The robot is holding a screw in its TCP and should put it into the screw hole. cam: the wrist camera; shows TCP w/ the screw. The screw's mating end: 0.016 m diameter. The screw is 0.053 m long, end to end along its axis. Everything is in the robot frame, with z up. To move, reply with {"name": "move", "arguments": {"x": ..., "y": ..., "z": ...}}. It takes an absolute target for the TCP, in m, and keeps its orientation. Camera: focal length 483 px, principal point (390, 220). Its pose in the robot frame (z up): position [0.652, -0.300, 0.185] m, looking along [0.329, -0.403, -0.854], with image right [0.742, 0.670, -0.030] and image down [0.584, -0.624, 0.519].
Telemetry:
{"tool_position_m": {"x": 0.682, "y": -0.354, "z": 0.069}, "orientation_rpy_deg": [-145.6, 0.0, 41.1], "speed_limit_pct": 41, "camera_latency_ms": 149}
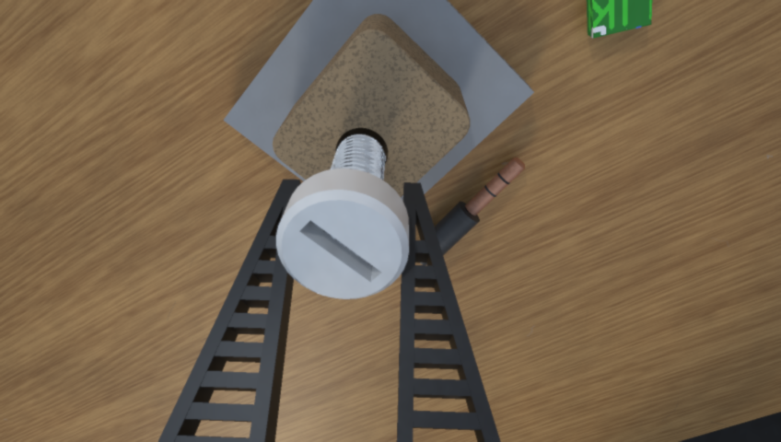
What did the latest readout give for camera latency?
149 ms
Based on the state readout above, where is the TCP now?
{"x": 0.682, "y": -0.354, "z": 0.069}
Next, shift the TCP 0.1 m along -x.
{"name": "move", "arguments": {"x": 0.582, "y": -0.354, "z": 0.069}}
